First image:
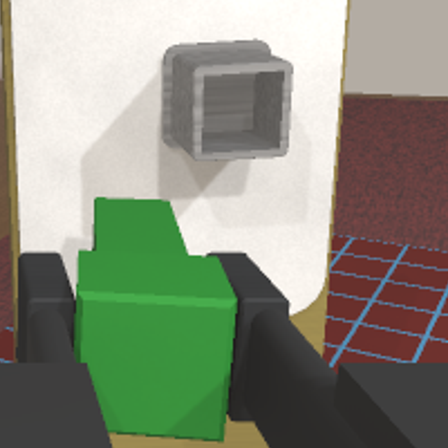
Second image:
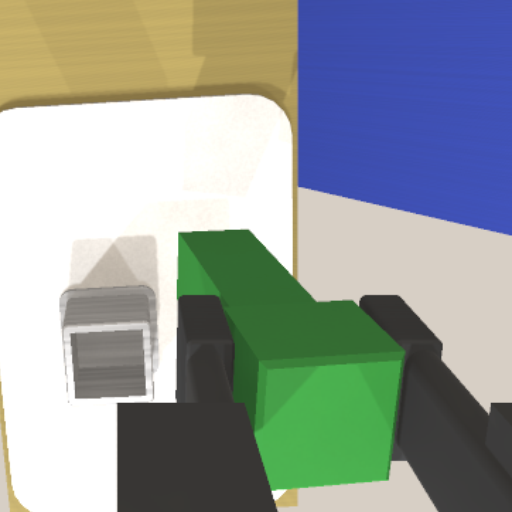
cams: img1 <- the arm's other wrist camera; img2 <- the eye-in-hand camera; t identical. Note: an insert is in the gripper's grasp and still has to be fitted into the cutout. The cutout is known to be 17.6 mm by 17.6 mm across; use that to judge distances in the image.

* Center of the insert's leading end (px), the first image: (129, 233)
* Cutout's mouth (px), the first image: (242, 112)
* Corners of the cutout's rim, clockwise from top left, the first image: (203, 75), (284, 70), (280, 148), (201, 153)
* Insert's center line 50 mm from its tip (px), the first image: (143, 317)
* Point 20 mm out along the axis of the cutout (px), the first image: (274, 133)
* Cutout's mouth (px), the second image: (108, 364)
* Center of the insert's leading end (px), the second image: (212, 264)
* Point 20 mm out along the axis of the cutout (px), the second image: (107, 402)
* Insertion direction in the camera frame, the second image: [0.01, -0.28, 0.96]
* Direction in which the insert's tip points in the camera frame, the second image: [-0.15, -0.33, 0.93]
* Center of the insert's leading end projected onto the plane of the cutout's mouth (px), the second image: (210, 259)
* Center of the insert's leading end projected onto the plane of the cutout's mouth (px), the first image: (126, 227)
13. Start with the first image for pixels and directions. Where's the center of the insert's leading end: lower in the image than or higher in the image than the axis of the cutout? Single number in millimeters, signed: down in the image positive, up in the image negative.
27.0
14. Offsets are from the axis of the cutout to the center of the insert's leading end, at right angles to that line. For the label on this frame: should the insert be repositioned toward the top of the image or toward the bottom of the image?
Top
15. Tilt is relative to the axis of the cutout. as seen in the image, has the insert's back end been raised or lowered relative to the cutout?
it's been raised.
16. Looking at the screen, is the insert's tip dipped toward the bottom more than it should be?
Yes
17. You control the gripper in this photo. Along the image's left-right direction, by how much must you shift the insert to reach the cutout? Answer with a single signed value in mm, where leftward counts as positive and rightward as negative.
-24.1 mm
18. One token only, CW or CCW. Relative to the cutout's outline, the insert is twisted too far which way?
CW
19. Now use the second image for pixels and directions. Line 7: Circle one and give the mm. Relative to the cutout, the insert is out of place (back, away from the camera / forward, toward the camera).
Forward, toward the camera, 23.8 mm
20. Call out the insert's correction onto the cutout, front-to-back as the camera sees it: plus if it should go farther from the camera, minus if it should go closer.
+23.8 mm
